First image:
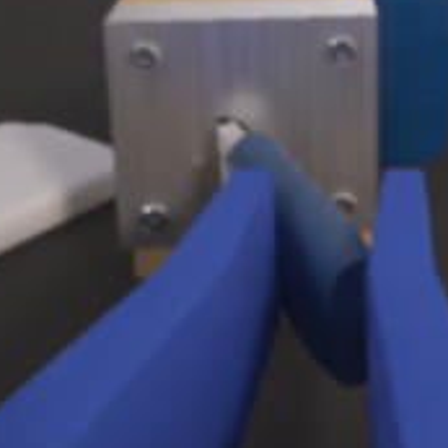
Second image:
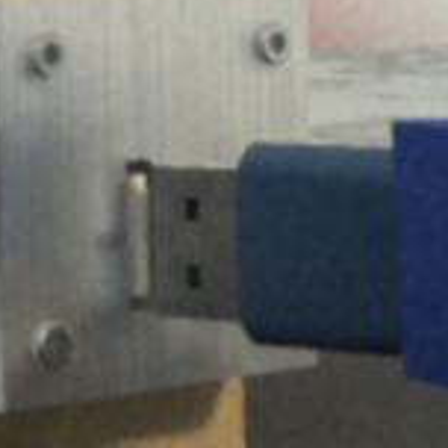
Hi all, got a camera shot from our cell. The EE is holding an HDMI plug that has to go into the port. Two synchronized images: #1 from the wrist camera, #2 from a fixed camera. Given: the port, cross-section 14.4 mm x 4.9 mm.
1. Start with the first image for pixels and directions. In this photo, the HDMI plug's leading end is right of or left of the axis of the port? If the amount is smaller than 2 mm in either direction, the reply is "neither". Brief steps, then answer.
Tip at (234, 164), port at (234, 159)
Gap along the axis ≈ 1.9 mm
Pushed straight in, it lands at (235, 159)
Its miss has a component of 1.0 px right
Scale that way ≈ 6.5 px/mm
Offset = 1.0 / 6.5 = 0.2 mm
Answer: neither

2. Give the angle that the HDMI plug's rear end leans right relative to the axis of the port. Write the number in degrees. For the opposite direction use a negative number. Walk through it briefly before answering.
Tip at (234, 164)
30 mm back along its center line: (307, 258)
If it were straight, that would be at (216, 272)
The difference has a component of 88.3 px right
At about 8.1 px/mm, that's 88.3 / 8.1 = 10.9 mm
Its rear end leans asin(10.9 / 30) = 21° that way, so its tip points left
Answer: 21
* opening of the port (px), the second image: (146, 236)
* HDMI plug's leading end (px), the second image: (161, 237)
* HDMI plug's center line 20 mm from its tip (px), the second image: (364, 249)
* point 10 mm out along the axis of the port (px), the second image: (222, 244)
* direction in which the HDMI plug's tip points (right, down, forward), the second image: [-0.84, 0.05, 0.54]
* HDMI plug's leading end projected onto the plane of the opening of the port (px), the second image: (148, 235)

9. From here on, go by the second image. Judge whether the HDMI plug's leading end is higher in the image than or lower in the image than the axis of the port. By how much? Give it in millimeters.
0.0 mm
